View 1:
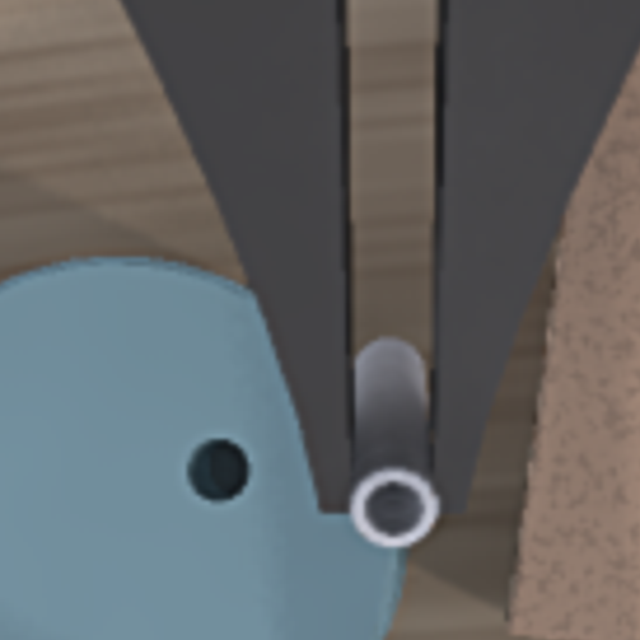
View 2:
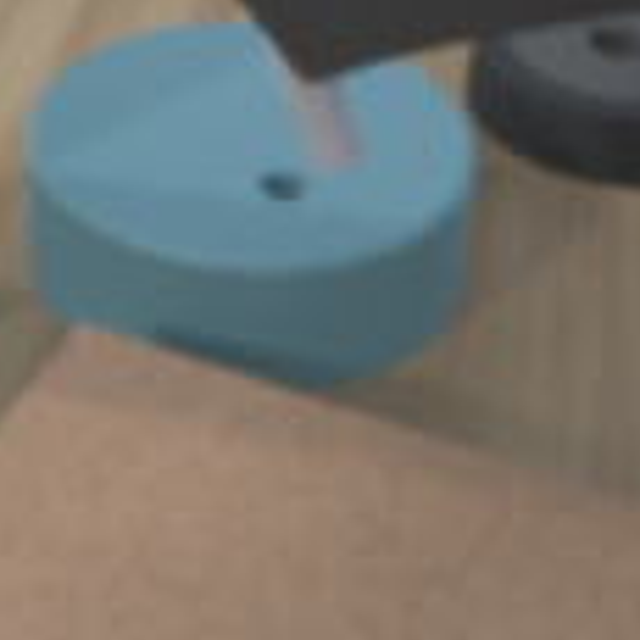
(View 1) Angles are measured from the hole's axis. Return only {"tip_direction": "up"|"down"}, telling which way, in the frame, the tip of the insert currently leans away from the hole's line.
{"tip_direction": "up"}
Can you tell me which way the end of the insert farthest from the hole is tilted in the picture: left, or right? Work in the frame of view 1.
Right
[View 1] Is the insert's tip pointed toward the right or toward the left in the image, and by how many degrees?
Toward the left, 4.7°
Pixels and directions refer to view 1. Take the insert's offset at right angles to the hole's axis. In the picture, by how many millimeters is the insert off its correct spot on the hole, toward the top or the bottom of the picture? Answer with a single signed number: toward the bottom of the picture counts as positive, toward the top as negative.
-10 mm
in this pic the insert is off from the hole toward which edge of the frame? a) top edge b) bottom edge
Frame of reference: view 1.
a
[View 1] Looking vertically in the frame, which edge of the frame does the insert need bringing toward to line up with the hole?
The bottom edge
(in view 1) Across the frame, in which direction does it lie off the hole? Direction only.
right
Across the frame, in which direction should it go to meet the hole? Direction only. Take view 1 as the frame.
left
